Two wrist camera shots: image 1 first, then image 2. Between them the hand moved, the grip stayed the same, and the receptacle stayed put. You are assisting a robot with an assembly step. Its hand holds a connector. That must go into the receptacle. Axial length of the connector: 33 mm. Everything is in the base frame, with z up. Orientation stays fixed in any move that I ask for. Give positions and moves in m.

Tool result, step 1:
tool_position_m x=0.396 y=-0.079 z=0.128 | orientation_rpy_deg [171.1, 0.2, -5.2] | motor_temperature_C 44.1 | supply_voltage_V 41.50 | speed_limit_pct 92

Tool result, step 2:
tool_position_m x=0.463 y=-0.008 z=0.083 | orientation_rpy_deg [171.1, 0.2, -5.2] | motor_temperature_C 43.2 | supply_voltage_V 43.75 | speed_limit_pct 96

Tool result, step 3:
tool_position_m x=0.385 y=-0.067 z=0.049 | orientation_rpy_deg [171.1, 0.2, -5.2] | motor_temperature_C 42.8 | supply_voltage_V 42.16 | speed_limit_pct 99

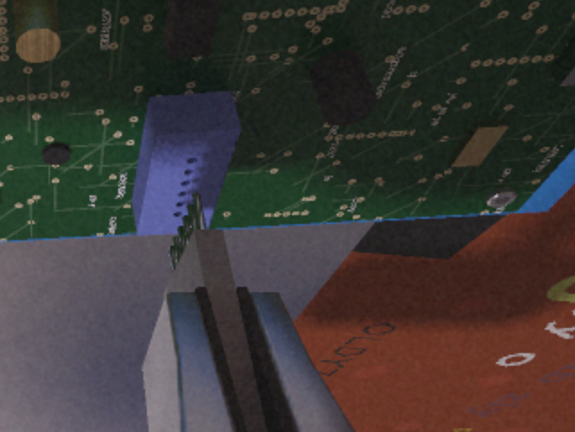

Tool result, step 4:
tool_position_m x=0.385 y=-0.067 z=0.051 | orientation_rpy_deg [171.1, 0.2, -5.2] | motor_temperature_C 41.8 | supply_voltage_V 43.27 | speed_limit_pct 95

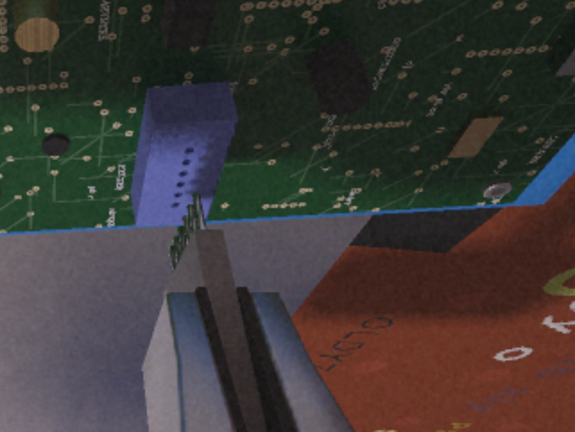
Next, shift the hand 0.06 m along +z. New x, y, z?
x=0.385 y=-0.067 z=0.111
